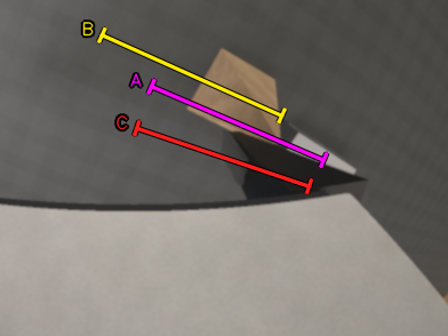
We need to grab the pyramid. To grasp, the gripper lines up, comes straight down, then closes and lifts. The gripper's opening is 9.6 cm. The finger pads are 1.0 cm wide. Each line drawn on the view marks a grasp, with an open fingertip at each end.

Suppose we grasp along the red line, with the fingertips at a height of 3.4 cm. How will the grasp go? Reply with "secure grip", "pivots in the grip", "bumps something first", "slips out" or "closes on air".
closes on air
